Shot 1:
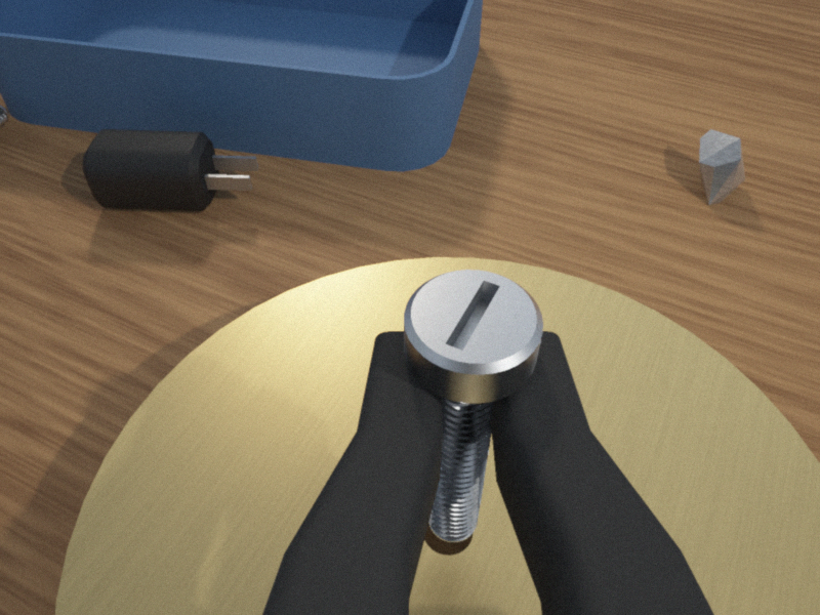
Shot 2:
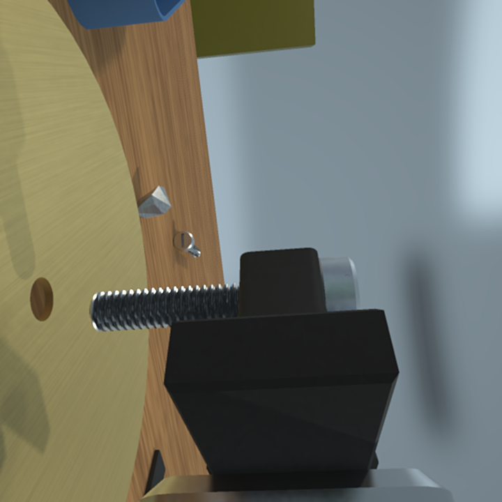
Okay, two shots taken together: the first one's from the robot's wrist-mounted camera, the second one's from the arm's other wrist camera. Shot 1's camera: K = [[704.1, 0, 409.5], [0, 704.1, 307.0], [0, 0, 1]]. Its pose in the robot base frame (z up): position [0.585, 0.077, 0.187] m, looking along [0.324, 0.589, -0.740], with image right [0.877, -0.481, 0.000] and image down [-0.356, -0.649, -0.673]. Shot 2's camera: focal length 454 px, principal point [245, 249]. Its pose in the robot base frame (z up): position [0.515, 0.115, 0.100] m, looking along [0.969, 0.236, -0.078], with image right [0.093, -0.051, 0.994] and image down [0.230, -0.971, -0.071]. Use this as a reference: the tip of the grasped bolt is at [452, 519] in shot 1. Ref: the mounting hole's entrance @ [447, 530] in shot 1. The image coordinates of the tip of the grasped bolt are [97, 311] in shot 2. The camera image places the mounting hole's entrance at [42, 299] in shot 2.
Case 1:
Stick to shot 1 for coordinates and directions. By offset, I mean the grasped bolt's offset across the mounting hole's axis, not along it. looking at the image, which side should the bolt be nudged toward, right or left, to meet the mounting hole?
left
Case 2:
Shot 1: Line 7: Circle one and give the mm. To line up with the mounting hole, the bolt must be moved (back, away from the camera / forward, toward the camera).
Back, away from the camera, 4.8 mm
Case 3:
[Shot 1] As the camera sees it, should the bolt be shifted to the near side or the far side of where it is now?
the far side
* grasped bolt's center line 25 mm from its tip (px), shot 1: [459, 455]
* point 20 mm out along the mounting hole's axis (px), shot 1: [451, 486]
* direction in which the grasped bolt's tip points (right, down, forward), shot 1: [0.00, 0.67, 0.74]
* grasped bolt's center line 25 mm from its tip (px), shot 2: [197, 305]
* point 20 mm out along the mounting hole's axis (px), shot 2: [118, 294]
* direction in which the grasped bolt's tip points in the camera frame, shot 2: [-0.99, 0.07, 0.08]
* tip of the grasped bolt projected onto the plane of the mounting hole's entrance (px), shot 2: [36, 315]
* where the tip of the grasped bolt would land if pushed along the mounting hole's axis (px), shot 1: [449, 552]
